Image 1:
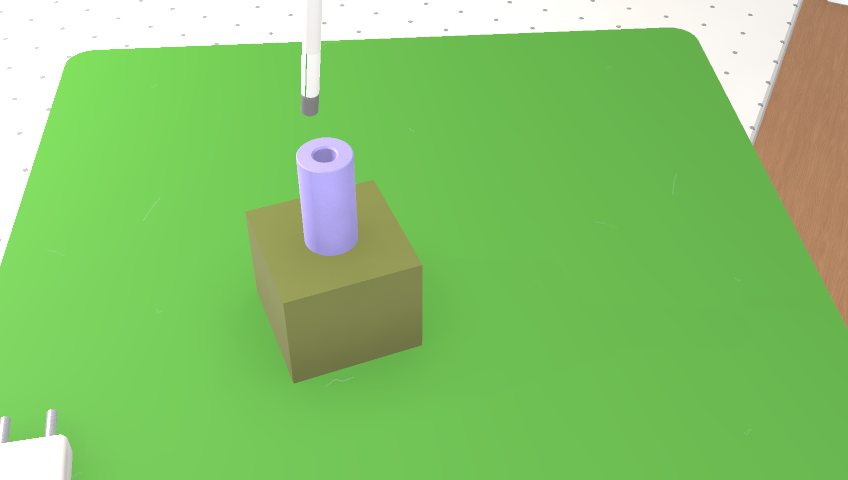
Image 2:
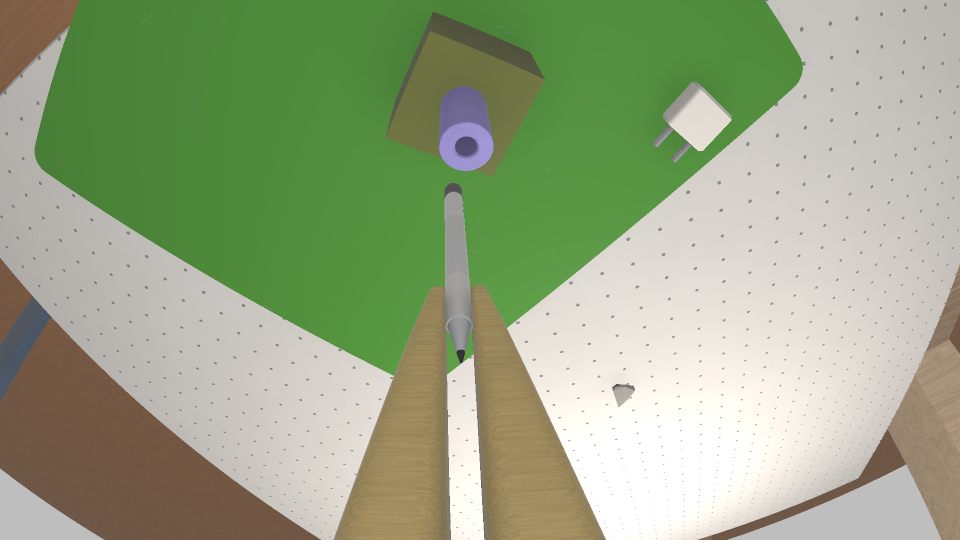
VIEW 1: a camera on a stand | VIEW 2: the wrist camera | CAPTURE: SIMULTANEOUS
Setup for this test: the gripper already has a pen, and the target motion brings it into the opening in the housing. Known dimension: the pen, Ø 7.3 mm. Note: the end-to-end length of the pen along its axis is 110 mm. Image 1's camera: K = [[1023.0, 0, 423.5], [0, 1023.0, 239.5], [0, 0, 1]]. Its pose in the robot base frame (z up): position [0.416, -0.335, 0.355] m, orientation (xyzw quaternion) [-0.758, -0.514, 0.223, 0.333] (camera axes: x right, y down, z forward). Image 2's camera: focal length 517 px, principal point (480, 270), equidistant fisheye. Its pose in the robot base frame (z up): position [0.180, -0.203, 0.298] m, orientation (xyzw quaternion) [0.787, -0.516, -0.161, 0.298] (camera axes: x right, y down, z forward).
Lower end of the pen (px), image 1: (309, 112)
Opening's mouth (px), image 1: (324, 154)
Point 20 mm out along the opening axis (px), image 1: (321, 114)
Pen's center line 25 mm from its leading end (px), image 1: (310, 64)
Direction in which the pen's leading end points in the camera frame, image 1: [-0.11, 0.65, 0.75]
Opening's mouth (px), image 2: (466, 147)
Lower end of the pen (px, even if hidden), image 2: (453, 190)
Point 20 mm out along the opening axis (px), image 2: (467, 169)
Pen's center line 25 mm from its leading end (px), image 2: (454, 214)
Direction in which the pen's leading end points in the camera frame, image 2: [-0.06, -0.51, 0.86]
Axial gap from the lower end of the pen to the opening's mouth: 10.5 mm
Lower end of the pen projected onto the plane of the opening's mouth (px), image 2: (452, 178)
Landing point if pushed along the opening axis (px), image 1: (311, 132)
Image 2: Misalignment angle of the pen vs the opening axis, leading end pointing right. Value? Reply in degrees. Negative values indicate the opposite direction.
-1
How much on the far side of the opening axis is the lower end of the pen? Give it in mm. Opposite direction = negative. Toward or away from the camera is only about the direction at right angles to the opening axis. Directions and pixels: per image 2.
14.8
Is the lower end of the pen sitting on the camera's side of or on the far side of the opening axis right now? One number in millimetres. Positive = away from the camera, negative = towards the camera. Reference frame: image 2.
14.8
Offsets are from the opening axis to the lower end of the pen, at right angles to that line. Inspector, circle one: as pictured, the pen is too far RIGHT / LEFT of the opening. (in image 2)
Left
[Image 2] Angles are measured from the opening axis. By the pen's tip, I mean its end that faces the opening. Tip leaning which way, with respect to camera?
Away from the camera.
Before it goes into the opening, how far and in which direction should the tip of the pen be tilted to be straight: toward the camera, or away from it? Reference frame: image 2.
8° toward the camera
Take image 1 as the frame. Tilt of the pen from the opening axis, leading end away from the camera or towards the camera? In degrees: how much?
7° away
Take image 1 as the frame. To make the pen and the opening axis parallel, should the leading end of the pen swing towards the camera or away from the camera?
Towards
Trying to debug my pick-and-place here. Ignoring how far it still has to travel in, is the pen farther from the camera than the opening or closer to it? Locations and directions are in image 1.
Farther
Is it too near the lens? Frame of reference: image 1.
No
